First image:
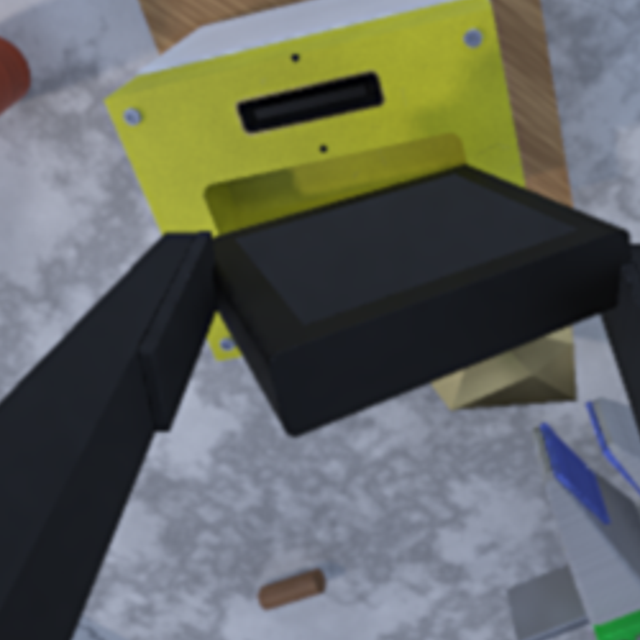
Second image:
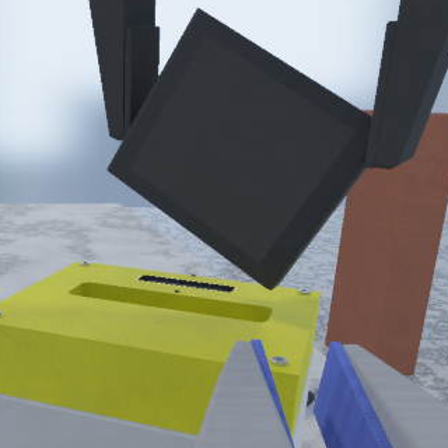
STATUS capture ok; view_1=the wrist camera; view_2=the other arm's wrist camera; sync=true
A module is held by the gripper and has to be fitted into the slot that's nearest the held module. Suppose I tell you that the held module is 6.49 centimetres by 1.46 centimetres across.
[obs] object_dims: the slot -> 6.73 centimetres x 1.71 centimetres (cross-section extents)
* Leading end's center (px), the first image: (348, 229)
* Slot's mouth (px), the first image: (336, 189)
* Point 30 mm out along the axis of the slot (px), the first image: (319, 245)
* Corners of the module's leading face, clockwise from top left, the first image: (193, 241), (471, 161), (478, 219), (211, 305)
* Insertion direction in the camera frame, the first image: [0.03, -0.44, 0.90]
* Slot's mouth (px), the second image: (167, 300)
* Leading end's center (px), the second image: (191, 225)
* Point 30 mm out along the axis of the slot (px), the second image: (173, 210)
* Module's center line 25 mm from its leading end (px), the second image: (236, 157)
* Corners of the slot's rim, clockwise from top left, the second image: (64, 293), (85, 281), (274, 307), (266, 323)
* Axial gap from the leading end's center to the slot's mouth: 25.7 mm
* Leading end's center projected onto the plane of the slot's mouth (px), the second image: (186, 303)
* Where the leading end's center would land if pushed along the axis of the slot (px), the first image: (359, 183)
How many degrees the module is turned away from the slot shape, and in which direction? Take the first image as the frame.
6° clockwise
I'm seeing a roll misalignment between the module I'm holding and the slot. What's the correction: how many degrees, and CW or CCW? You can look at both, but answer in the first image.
6° CCW
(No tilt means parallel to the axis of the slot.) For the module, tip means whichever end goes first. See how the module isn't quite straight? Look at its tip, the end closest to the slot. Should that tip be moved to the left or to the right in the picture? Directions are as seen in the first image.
Right
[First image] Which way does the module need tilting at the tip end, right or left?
Right
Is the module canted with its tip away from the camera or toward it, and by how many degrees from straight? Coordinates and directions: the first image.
Tip away from the camera, 16°
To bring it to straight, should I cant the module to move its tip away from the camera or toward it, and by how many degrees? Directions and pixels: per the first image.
Tip toward the camera, 16°
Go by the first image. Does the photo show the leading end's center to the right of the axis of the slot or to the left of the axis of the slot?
Right
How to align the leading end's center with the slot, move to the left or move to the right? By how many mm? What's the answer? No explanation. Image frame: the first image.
5.3 mm left
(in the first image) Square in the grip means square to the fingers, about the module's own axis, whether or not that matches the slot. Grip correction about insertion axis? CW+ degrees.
+10°
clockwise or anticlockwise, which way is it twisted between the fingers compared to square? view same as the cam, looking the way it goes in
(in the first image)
anticlockwise
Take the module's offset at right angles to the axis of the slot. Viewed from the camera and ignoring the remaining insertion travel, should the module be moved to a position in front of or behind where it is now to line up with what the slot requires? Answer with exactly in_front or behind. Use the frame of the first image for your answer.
behind
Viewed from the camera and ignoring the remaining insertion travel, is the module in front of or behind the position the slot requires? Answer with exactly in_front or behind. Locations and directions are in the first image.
in_front
